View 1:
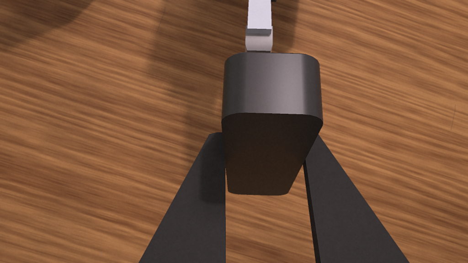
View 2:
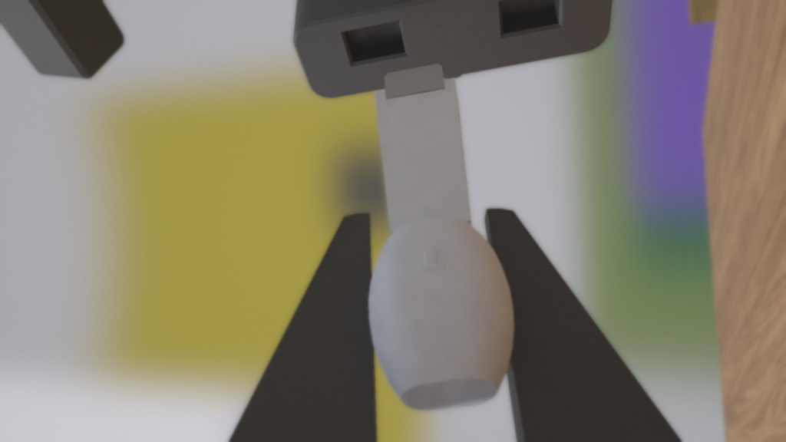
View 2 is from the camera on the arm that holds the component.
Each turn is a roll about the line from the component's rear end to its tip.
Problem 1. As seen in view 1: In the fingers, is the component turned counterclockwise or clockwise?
Clockwise
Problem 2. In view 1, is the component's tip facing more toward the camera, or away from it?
Toward
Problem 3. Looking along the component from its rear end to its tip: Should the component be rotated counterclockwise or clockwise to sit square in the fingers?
Clockwise
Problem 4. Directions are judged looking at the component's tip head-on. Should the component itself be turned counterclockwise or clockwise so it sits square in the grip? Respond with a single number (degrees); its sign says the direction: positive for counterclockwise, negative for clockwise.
+11
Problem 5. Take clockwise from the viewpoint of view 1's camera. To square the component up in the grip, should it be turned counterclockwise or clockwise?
Counterclockwise
